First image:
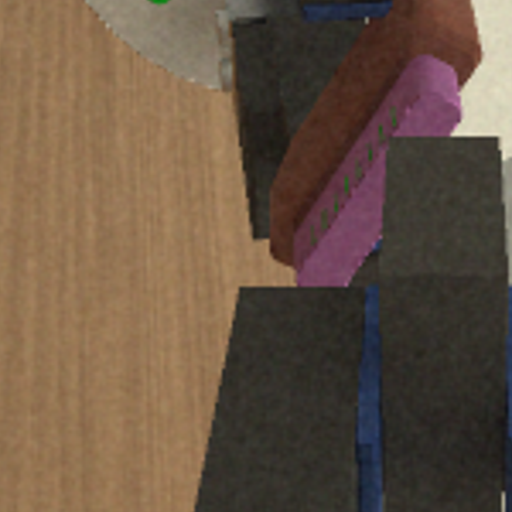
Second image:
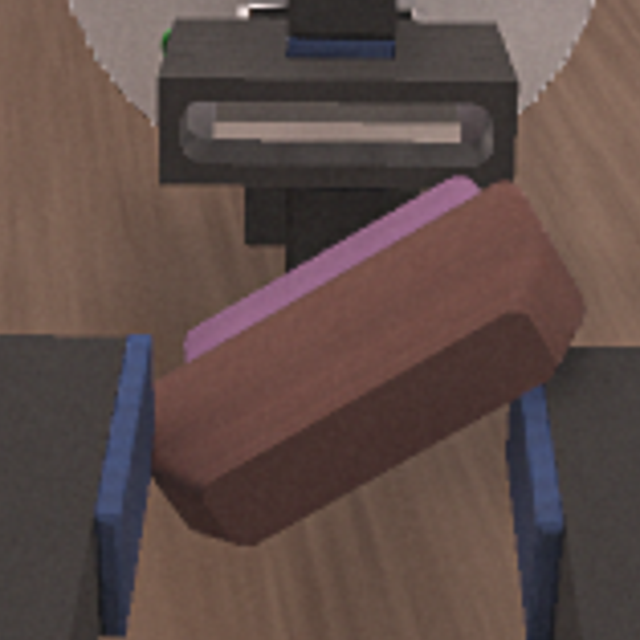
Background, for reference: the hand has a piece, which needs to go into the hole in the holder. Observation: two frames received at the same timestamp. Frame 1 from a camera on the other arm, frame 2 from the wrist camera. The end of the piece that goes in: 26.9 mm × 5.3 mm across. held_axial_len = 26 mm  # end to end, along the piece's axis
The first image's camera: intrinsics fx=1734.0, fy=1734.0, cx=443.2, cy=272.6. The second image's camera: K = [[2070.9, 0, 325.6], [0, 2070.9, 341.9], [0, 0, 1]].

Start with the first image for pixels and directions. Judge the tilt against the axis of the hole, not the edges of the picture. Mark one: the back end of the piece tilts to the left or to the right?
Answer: left
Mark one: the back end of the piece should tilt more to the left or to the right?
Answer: right
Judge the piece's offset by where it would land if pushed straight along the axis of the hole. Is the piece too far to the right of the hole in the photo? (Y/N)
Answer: N
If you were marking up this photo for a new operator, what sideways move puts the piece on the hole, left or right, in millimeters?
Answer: Right, 6.7 mm
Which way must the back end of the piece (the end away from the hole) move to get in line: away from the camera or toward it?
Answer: Away from the camera
